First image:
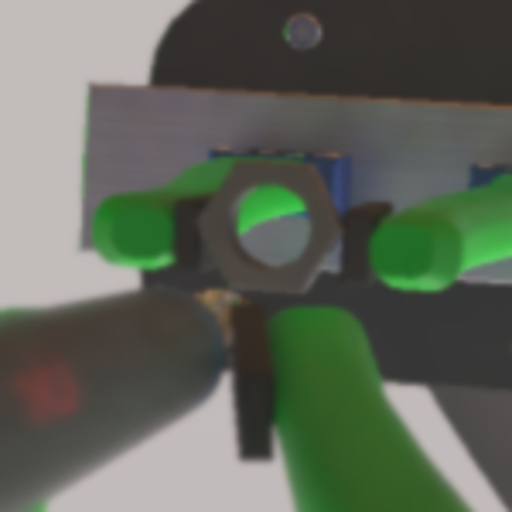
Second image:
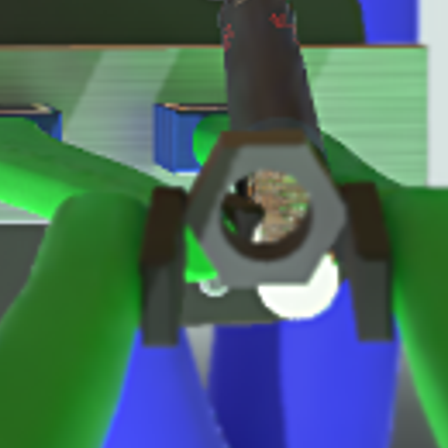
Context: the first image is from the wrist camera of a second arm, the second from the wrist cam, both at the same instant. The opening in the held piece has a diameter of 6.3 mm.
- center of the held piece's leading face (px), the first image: [268, 227]
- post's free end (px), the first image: [220, 329]
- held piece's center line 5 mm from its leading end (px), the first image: [276, 223]
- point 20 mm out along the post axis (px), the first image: [255, 315]
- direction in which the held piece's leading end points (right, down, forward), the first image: [-0.17, -0.02, -0.98]
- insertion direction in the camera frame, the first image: [-0.17, -0.07, -0.98]
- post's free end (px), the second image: [298, 280]
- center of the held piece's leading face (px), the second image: [263, 197]
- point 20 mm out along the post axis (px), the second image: [316, 392]
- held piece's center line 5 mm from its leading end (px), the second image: [266, 216]
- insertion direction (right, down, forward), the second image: [-0.04, -0.19, 0.98]
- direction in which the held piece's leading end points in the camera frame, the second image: [-0.05, -0.14, 0.99]
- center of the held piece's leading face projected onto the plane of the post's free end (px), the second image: [260, 180]
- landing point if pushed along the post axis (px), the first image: [261, 227]

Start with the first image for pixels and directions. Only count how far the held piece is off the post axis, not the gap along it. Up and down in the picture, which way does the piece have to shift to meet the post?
Down

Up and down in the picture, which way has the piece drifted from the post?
Up

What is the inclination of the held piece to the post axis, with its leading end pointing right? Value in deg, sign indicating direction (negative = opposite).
0

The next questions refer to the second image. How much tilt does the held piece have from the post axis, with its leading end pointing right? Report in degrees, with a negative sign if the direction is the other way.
-1
